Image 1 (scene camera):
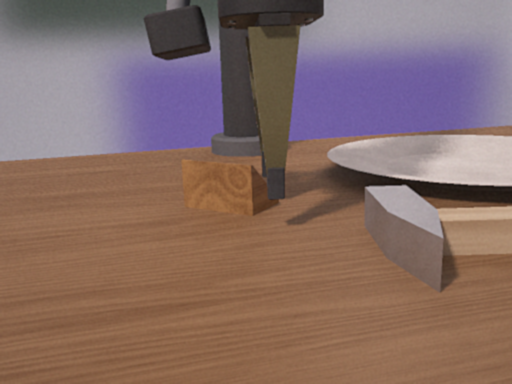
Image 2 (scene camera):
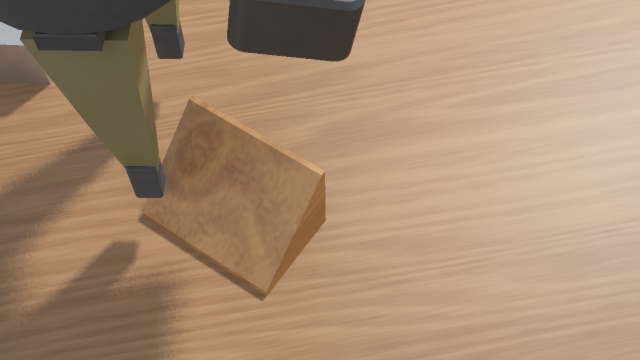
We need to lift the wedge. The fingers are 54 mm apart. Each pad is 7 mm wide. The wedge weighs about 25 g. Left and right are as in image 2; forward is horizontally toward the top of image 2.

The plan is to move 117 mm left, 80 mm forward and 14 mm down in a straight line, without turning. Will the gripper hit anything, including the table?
Yes.
